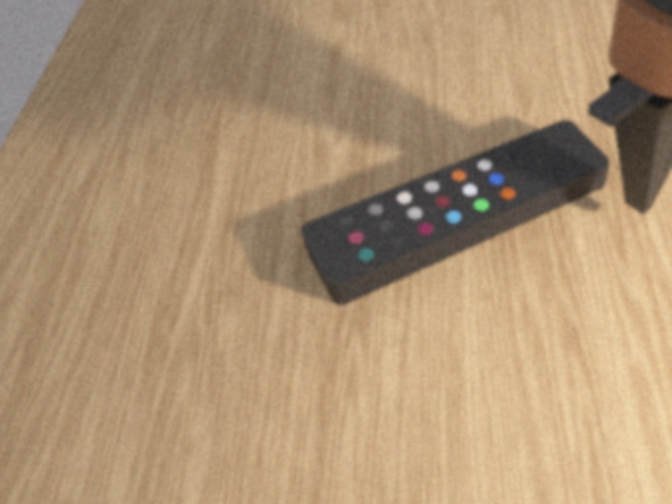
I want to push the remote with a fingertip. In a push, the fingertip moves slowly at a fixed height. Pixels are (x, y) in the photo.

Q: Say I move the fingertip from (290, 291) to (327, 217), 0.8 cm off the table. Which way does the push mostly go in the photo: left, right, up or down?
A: up

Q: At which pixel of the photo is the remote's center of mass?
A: (463, 204)

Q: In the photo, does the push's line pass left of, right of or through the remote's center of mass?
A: Left of it

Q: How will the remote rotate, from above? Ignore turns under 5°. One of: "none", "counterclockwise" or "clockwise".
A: clockwise
